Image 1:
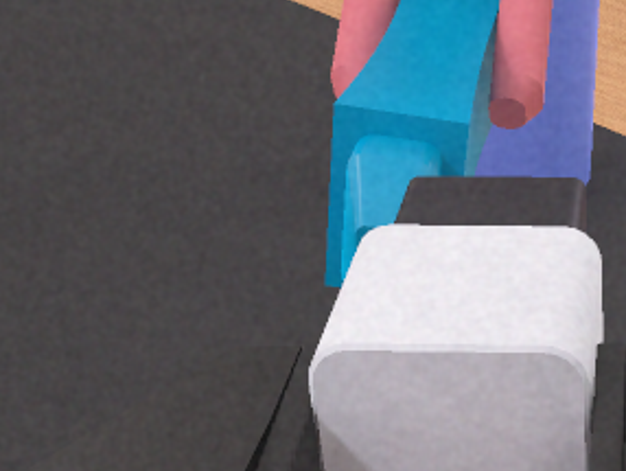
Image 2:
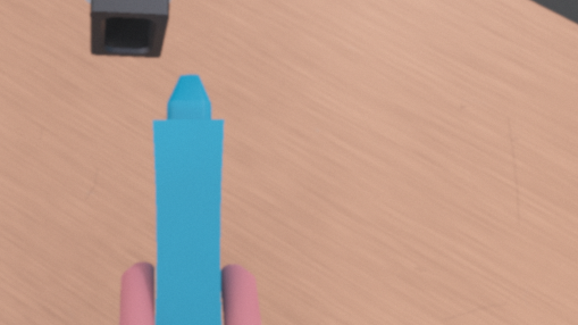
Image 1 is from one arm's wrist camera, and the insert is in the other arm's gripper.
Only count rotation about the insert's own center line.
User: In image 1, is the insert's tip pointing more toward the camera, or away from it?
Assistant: toward
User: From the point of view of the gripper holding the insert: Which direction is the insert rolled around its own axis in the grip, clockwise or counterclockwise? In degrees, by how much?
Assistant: counterclockwise, 5.8°
